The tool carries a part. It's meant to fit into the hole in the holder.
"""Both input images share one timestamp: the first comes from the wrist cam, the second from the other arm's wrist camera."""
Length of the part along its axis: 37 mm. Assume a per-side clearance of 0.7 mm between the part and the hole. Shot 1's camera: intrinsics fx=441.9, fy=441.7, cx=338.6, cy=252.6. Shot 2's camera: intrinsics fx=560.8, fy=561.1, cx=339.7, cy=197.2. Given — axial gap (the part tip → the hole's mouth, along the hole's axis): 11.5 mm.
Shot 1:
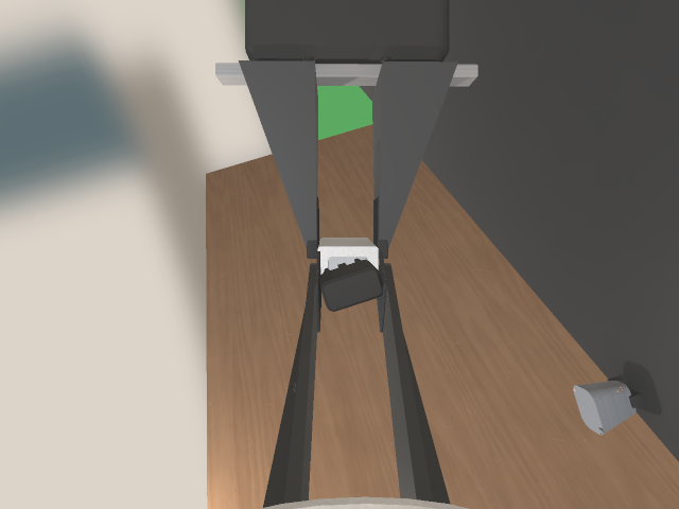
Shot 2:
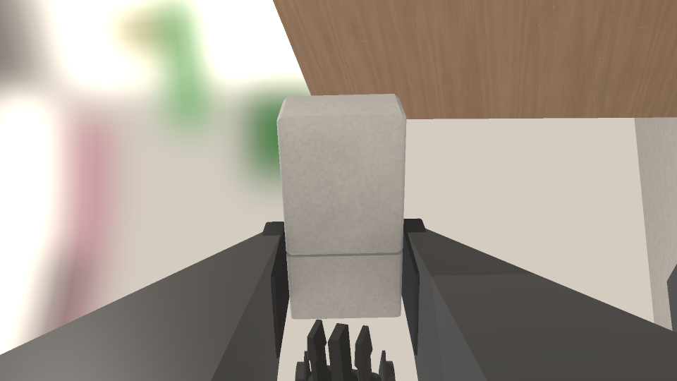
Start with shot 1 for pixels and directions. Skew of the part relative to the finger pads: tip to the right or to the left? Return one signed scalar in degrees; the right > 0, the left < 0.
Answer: -4
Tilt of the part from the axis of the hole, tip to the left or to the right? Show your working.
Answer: Tip at [343, 272]
30 mm back along its center line: [351, 285]
If it were straight, that would be at [346, 286]
The difference has a component of 4.6 px to the right
At about 2.85 px/mm, that's 4.6 / 2.85 = 1.6 mm
Its back end leans asin(1.6 / 30) = 3° that way, so its tip points to the left
So: Left
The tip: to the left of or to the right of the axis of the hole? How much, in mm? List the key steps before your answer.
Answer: Tip at [343, 272], hole at [348, 266]
Gap along the axis ≈ 11.5 mm
Pushed straight in, it lands at [343, 268]
Its miss has a component of 4.9 px to the left
Scale that way ≈ 2.25 px/mm
Offset = 4.9 / 2.25 = 2.2 mm
So: Left, 2.2 mm
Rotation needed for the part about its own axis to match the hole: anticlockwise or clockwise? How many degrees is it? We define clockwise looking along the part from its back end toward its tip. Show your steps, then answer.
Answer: Across its tip, its midline runs from [327, 277] to [360, 266]
Matched to the hole, that would run from [326, 272] to [361, 272]
So it's rolled about 17° anticlockwise
So: Clockwise, 17°
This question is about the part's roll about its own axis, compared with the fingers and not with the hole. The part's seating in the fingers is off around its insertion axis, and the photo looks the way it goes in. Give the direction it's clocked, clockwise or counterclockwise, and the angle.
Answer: counterclockwise, 17°
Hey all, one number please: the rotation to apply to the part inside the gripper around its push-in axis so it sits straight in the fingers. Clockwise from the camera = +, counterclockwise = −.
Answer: 17°
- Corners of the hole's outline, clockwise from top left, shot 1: [327, 256], [368, 256], [368, 277], [328, 277]
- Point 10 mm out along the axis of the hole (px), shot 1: [349, 270]
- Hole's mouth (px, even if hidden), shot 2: [345, 296]
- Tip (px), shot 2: [338, 331]
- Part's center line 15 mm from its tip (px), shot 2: [342, 375]
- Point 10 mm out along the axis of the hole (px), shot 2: [346, 328]
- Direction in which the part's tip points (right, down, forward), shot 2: [-0.08, -0.90, -0.42]
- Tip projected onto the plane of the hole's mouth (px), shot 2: [336, 295]
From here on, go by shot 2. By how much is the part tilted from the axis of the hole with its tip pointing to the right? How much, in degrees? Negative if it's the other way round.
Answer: -3
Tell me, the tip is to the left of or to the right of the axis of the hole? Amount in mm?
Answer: Left, 2.2 mm
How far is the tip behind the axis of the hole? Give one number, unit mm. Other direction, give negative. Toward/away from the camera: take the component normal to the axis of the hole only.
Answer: 0.6
